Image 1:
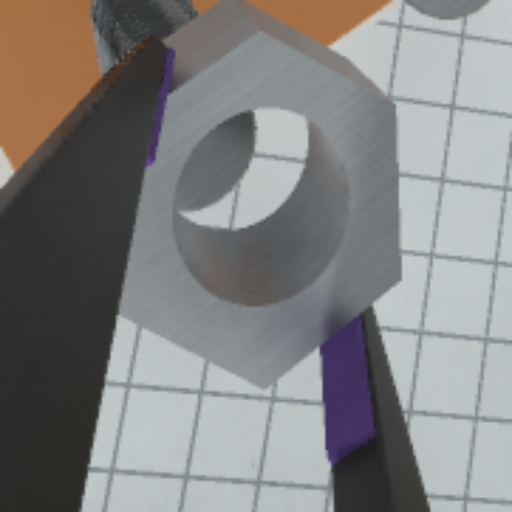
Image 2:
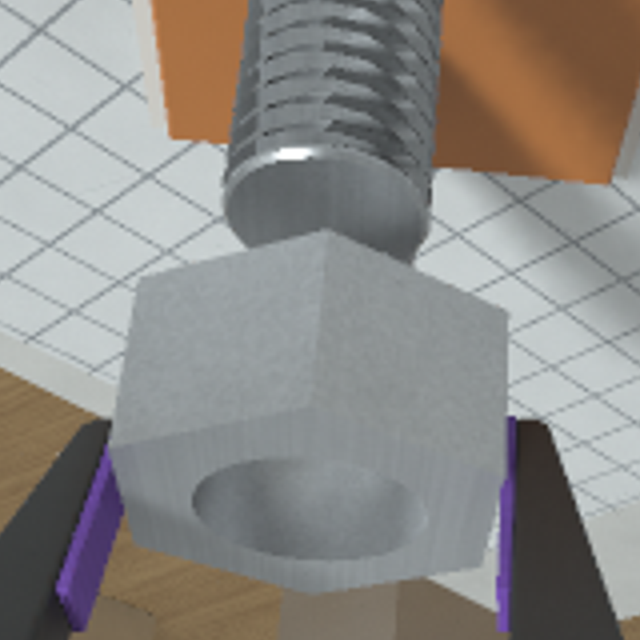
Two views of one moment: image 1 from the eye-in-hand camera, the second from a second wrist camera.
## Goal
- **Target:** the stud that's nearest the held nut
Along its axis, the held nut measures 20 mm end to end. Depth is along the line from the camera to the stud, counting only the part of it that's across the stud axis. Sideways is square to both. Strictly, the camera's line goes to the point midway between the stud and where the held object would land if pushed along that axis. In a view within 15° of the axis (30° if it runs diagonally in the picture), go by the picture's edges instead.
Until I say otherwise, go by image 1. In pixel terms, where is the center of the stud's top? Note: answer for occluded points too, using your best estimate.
[189, 139]
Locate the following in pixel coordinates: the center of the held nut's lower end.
[231, 143]
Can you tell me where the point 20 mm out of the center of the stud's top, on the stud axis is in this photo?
[211, 194]
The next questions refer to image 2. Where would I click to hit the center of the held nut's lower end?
[326, 350]
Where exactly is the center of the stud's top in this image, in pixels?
[325, 222]
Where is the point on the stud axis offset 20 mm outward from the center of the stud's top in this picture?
[310, 372]
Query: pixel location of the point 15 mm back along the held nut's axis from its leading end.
[315, 467]
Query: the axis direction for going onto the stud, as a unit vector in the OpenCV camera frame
[0.00, -0.88, 0.47]
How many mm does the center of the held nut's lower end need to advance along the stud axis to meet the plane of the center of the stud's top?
13.3 mm
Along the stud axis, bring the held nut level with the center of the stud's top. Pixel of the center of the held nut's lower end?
[335, 254]
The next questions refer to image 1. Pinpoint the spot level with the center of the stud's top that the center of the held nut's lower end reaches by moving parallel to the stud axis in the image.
[215, 111]
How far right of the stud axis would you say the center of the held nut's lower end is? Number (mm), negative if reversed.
+5.7
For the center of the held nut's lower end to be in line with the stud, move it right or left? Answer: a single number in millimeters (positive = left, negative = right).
+5.7
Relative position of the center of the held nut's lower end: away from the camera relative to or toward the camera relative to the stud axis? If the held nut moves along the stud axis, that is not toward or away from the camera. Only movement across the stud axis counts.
Toward
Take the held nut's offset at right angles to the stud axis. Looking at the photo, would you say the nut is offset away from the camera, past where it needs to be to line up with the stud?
No
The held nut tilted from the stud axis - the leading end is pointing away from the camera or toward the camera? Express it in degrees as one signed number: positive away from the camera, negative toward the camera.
0
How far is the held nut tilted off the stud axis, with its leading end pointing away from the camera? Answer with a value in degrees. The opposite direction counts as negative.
0
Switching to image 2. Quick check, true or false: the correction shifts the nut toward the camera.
True
